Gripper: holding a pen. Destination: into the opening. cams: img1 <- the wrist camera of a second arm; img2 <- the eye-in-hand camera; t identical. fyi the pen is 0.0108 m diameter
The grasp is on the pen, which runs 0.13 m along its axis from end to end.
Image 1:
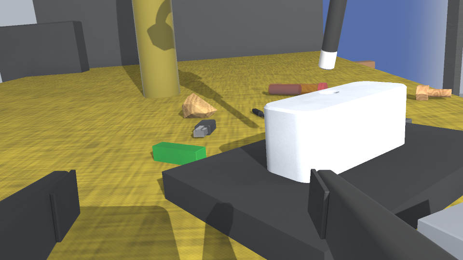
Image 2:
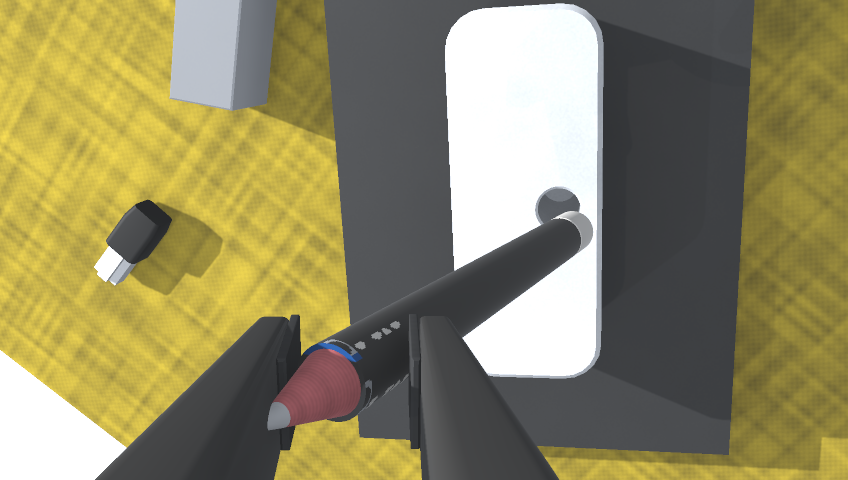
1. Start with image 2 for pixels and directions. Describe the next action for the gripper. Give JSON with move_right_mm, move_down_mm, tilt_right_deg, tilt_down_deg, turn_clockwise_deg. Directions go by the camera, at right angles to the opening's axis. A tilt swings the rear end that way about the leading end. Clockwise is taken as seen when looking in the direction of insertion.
{"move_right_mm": -4.1, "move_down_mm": -1.9, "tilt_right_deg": 17, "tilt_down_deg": 3, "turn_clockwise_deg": 0}
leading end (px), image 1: [326, 67]
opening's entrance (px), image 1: [329, 92]
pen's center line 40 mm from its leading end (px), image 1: [336, 9]
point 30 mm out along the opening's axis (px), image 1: [328, 48]
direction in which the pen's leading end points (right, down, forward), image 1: [-0.05, 0.86, 0.50]
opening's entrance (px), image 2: [559, 209]
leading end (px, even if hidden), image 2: [574, 230]
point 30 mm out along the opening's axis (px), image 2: [558, 235]
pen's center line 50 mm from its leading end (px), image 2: [507, 272]
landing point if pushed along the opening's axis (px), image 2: [573, 216]
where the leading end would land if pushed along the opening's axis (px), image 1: [326, 91]
